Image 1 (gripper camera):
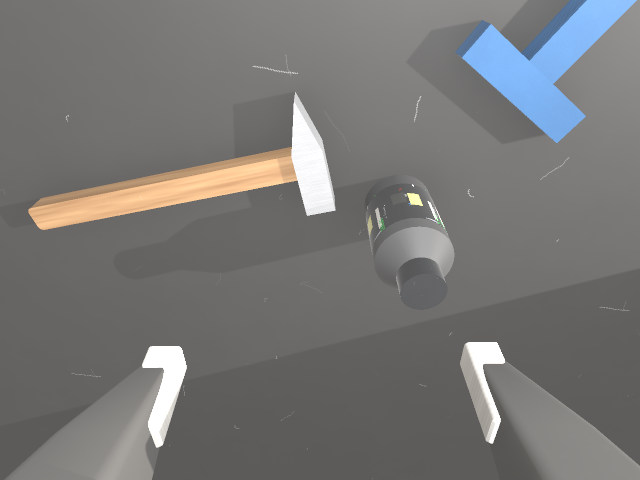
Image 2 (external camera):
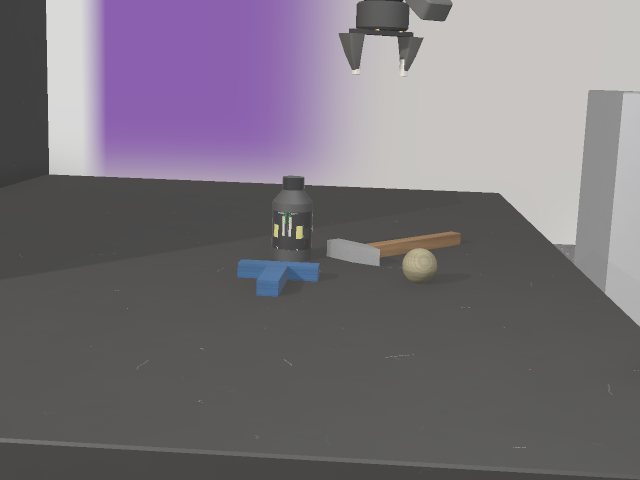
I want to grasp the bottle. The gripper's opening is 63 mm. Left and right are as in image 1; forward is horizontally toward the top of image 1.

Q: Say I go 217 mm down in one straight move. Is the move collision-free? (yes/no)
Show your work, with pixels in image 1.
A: Path of the gripper's tip: (323, 354) to (319, 91)
Height above the table: 238 mm to 21 mm
Nothing is in the way.
Answer: yes
